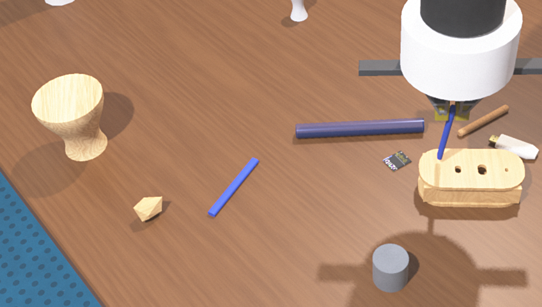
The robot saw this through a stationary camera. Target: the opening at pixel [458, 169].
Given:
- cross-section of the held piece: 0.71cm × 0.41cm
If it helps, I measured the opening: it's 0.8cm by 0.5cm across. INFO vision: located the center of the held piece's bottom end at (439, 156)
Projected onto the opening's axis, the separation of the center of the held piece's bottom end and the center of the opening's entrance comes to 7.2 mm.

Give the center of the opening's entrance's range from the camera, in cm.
60.7 cm
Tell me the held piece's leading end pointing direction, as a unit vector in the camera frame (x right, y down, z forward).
[0.04, 0.52, 0.85]
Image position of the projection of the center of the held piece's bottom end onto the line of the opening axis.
(458, 163)
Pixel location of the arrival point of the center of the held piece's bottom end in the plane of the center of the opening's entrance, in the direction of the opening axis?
(438, 162)
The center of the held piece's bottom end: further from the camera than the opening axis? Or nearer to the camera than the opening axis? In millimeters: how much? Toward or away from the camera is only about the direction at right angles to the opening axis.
5.2 mm further
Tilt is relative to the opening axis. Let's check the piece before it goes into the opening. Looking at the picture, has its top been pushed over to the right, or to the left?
Right
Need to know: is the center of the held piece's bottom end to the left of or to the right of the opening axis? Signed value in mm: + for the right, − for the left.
-15.1
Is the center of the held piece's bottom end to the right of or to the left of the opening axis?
Left
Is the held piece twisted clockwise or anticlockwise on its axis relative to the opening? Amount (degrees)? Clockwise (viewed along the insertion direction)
Hard to tell from this view: somewhere between 22° clockwise and 13° anticlockwise. I'd look again from closer, or from another side.
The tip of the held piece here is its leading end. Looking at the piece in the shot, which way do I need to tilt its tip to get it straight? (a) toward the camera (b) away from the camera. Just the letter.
a
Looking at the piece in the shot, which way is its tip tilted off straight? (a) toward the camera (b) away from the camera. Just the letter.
b
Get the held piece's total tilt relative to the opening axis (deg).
12
